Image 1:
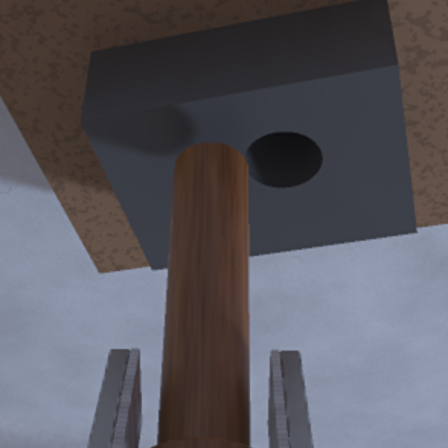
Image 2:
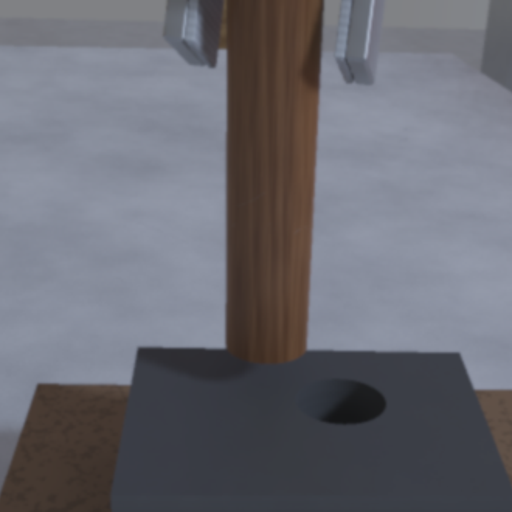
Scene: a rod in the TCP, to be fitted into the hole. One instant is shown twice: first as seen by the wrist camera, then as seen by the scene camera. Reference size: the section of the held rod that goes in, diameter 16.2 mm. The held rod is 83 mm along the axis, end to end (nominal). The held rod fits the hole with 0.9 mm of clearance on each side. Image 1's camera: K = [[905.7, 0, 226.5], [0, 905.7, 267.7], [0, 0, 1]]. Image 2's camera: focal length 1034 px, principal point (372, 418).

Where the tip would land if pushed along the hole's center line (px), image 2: (265, 378)
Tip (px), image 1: (211, 169)
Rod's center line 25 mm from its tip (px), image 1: (208, 257)
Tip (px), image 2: (266, 344)
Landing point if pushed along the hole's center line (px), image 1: (211, 144)
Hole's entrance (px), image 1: (283, 160)
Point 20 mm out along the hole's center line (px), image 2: (347, 308)
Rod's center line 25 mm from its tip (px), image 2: (269, 225)
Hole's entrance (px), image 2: (340, 400)
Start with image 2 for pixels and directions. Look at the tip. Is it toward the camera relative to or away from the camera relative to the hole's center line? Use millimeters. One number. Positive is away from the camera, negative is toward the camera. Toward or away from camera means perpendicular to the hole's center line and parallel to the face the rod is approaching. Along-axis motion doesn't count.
7.4
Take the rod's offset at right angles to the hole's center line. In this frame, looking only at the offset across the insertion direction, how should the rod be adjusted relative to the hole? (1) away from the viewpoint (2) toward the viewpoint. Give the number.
2
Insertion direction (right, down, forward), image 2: [-0.08, 0.86, 0.51]
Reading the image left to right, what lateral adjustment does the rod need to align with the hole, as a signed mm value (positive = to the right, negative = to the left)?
+15.3 mm
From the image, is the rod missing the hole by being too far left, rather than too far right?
Yes
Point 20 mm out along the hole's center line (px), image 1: (286, 226)
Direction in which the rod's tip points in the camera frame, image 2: [-0.08, 0.86, 0.51]
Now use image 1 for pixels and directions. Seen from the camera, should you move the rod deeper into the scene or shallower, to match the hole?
Deeper
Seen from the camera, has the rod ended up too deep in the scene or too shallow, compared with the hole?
Too shallow
